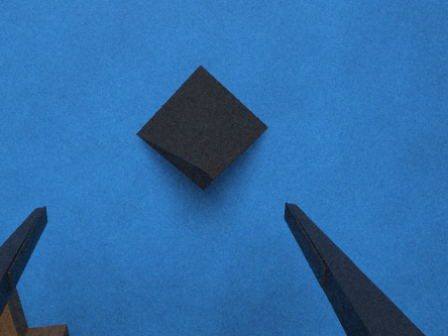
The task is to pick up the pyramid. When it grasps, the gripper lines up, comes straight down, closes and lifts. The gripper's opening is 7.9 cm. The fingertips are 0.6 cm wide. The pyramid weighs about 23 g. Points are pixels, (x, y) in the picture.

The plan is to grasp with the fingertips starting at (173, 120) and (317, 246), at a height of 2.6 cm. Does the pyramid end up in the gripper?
Yes
